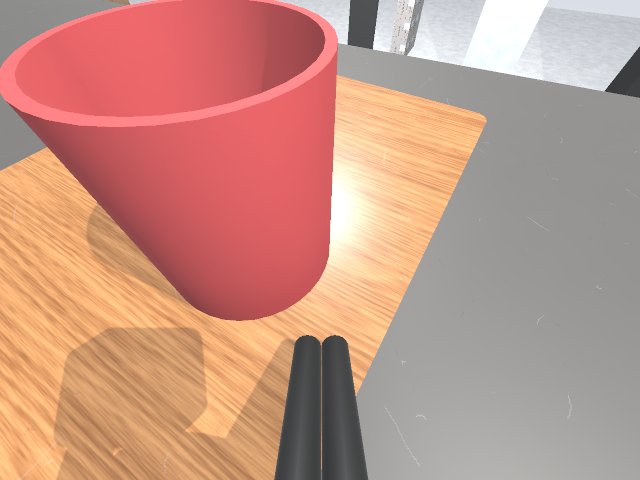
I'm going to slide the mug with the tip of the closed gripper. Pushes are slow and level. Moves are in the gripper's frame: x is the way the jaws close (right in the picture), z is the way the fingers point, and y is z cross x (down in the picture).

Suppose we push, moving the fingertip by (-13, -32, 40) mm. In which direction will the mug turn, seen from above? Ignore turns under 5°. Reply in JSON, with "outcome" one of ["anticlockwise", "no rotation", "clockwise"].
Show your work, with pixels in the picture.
The push goes from (321, 357) to (295, 253).
In the picture, it goes mostly up.
The center of mass is at (236, 181). Projected to the push's height, it's at (250, 227).
The push's line passes right of the center of mass.
Pushing up, right of the center of mass, turns it counterclockwise.
Answer: {"outcome": "anticlockwise"}

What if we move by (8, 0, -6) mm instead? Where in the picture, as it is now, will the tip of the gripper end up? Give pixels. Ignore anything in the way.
(342, 368)
